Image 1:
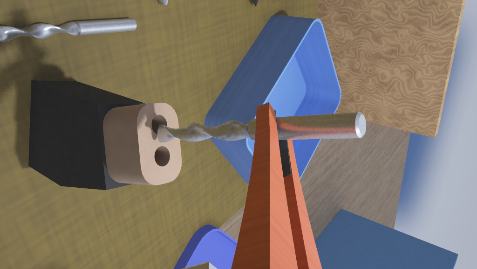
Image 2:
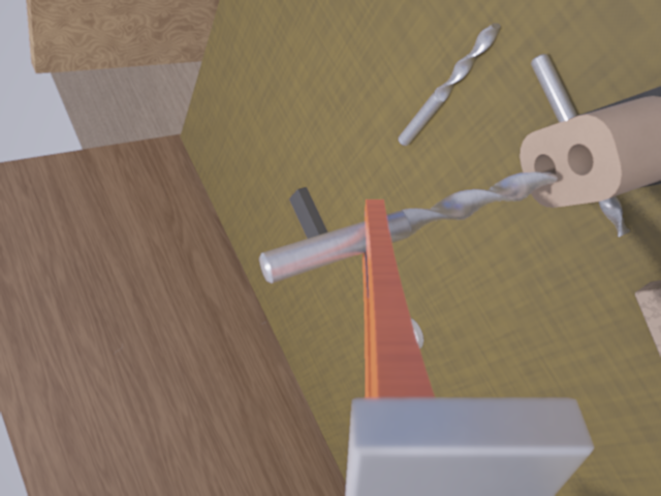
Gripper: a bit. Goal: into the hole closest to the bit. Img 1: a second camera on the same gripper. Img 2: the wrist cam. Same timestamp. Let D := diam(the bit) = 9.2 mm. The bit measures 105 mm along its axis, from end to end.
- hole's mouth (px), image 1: [159, 124]
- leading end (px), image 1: [160, 133]
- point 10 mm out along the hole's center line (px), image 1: [172, 123]
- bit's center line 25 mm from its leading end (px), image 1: [196, 131]
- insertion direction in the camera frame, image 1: [-0.80, 0.03, 0.60]
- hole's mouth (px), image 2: [544, 168]
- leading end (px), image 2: [547, 178]
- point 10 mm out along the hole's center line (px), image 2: [522, 175]
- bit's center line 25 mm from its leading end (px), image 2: [488, 196]
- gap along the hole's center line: 3.9 mm
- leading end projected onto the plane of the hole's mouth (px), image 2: [555, 175]
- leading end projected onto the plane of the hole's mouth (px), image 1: [155, 133]

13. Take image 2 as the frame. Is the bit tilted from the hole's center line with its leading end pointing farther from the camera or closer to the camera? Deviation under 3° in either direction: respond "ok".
ok

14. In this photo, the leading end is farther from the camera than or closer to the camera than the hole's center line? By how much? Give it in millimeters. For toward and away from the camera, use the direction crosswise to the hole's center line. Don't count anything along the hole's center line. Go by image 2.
4.1 mm closer

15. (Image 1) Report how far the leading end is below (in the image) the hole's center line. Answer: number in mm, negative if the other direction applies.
4.4

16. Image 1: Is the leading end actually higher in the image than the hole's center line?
no

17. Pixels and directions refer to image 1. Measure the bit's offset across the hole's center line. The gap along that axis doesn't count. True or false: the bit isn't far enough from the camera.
True

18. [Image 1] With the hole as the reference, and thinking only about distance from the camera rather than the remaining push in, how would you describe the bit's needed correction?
Further from the camera
